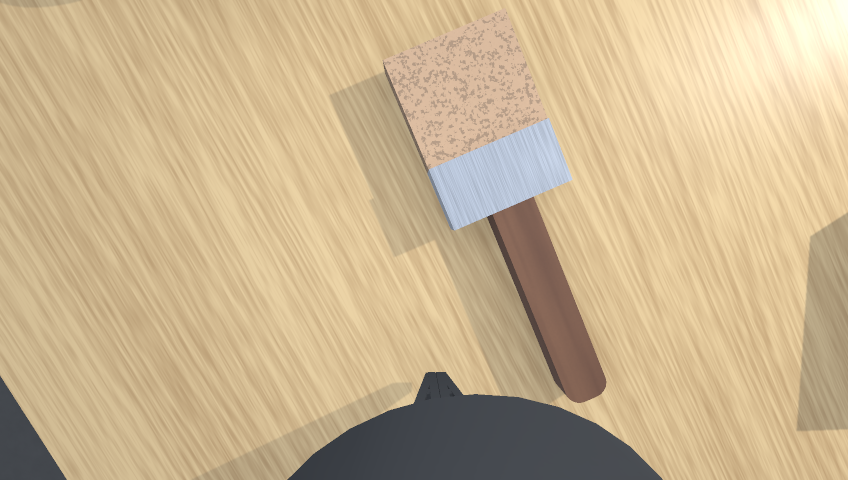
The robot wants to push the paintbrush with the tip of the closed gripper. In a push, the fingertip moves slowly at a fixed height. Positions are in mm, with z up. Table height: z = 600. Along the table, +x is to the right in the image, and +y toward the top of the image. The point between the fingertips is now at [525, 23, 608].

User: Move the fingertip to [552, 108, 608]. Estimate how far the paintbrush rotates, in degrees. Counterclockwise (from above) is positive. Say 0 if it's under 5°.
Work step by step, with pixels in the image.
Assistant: The push goes from [435, 376] to [503, 175].
In the image, it goes mostly up.
The center of mass is at [502, 189].
The push's line passes through the center of mass.
Pushing up, through the center of mass, slides it with almost no turn.
Answer: 0
